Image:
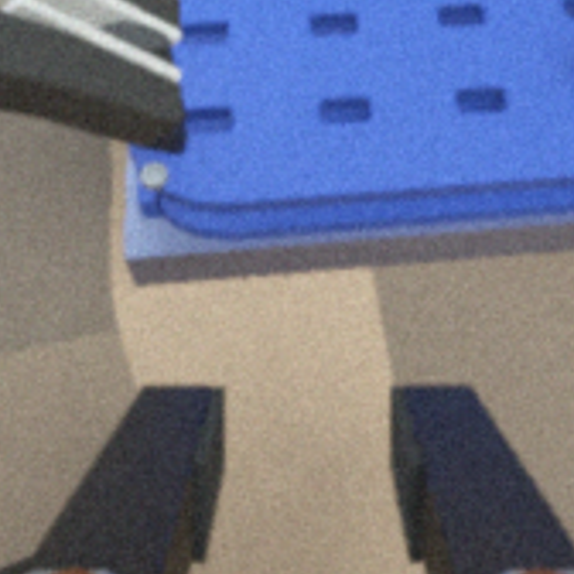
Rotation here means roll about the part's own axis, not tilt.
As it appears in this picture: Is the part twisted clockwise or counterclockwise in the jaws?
clockwise
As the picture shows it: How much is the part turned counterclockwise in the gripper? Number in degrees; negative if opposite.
-18
